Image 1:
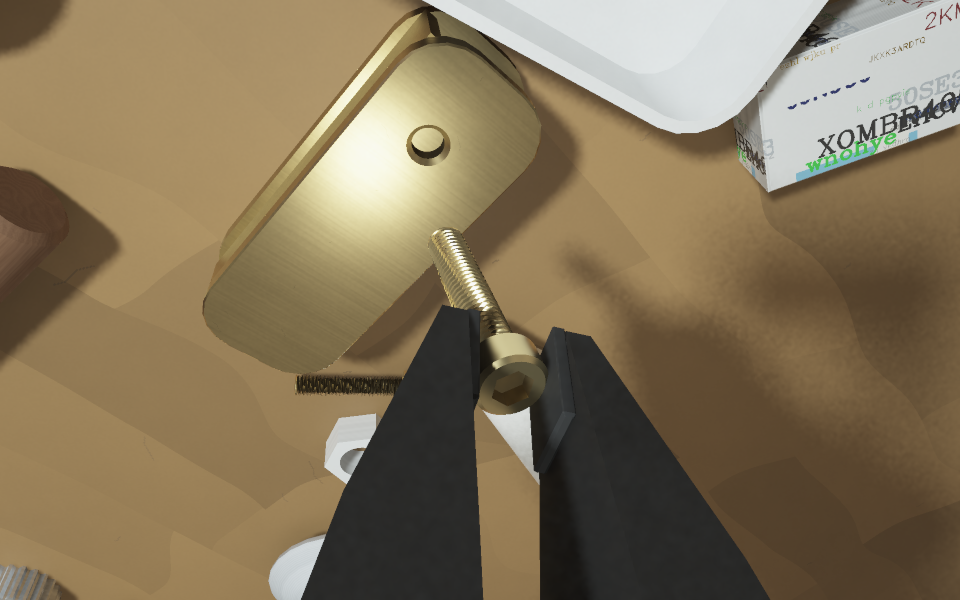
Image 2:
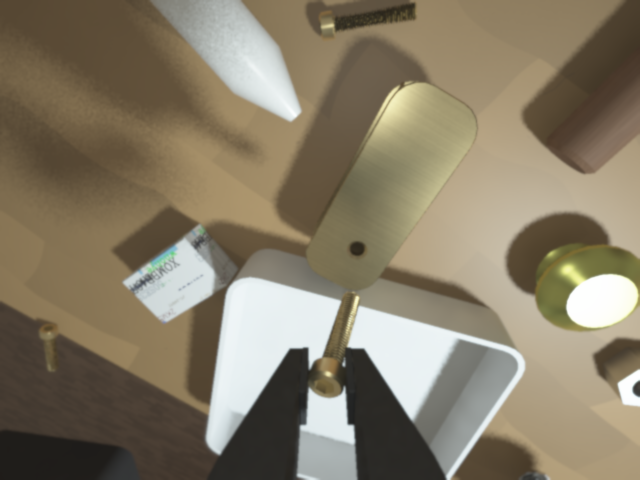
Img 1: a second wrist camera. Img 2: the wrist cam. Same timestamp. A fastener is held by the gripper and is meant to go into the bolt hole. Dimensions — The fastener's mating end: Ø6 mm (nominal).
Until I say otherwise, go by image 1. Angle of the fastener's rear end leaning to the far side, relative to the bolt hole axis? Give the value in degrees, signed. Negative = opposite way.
-1
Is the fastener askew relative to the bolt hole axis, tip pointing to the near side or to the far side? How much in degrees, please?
Far side, 1 degree
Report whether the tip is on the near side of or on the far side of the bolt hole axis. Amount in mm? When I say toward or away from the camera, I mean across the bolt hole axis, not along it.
Far side, 0.2 mm
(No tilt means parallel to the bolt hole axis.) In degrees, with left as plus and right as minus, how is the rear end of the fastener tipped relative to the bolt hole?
-9°
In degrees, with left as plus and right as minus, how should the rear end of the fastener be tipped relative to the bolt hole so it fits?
+9°
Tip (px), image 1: x=445, y=242
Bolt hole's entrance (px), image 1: x=428, y=145
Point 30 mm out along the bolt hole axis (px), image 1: x=439, y=224
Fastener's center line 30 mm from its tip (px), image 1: x=501, y=363
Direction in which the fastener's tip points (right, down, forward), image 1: [-0.26, -0.56, 0.79]
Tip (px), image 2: x=351, y=298
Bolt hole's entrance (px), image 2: x=357, y=250
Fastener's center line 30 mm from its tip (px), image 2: x=329, y=371
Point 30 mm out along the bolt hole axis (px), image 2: x=354, y=289
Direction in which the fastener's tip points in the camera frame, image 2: [0.25, -0.47, 0.85]
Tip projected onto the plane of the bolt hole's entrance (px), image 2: x=355, y=250
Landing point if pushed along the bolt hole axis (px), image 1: x=431, y=146
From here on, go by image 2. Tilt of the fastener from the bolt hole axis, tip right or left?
Right
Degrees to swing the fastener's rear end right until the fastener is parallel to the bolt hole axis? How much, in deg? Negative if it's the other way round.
8
